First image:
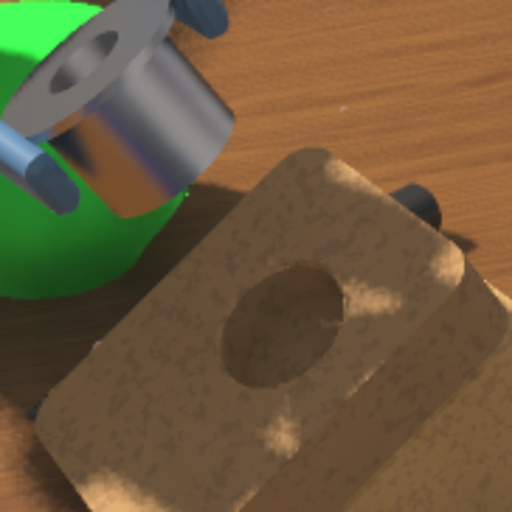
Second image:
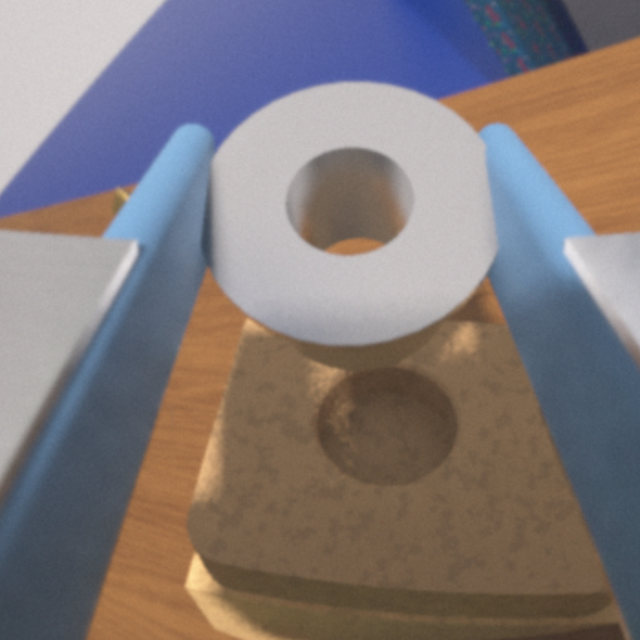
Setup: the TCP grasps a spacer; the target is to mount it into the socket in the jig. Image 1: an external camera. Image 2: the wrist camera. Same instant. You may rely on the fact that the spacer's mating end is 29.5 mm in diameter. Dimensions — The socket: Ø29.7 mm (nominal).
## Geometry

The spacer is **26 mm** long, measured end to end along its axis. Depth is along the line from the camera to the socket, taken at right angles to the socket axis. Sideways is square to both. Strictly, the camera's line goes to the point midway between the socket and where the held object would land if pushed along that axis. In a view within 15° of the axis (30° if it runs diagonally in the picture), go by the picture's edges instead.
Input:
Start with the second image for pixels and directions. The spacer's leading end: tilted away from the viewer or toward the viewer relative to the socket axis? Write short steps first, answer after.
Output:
If it were straight, the spacer would be seen about 40° from end-on
It's seen about 25° from end-on
Its tail end leans 40 - 25 = 15° toward the viewer, so its leading end points away from the viewer
Answer: away
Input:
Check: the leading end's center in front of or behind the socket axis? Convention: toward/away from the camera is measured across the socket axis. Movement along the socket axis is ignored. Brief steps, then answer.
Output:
The second image: leading end at (358, 283), socket at (387, 421)
The first image: leading end at (172, 160), socket at (279, 323)
Let g be the gap along the axis, d the offset away from the second image's camera, and s the offset to the right in the second image
s ≈ -7.2 mm
In the second image it looks 21.3 mm out along the axis: 0.48 g + 0.88 d + 0.04 s = 21.3
In the first image it looks 36.0 mm out along the axis: 0.72 g - 0.69 d - 0.05 s = 36.0
Solving: g = 47.9 mm, d = -1.6 mm
Answer: in front
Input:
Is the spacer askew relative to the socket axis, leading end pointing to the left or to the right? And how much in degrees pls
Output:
3° right
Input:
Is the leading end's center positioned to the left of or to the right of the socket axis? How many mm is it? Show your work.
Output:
Leading end at (358, 283), socket at (387, 421)
Gap along the axis ≈ 47.8 mm
Pushed straight in, it lands at (352, 425)
Its miss has a component of 34.8 px to the left
Scale that way ≈ 4.82 px/mm
Offset = 34.8 / 4.82 = 7.2 mm
Answer: 7.2 mm left
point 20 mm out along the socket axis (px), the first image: (228, 271)
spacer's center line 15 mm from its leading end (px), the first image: (121, 103)
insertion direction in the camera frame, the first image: [0.51, 0.55, 0.66]
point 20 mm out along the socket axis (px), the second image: (393, 372)
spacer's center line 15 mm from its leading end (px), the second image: (353, 238)
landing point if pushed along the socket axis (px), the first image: (298, 295)
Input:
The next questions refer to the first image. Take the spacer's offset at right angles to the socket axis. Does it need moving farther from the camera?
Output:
No.
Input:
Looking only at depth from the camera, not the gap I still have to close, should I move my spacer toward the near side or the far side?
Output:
Toward the near side.
